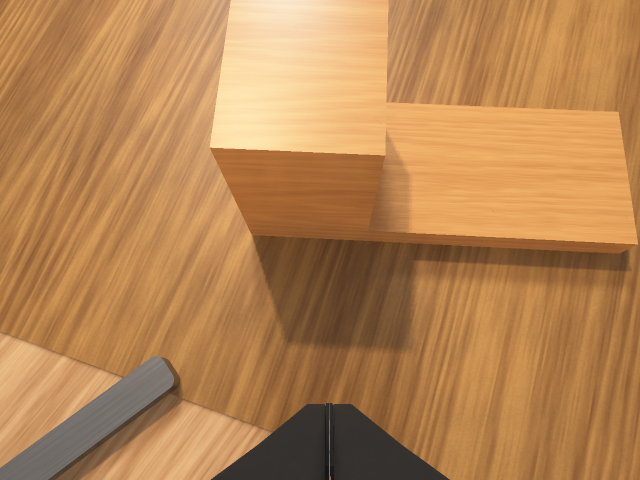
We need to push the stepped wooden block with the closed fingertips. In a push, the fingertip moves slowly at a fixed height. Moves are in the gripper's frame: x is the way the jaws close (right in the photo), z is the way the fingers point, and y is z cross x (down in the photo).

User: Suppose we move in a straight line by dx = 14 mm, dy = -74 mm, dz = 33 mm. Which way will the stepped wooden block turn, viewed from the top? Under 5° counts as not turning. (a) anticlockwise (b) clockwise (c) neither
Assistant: c
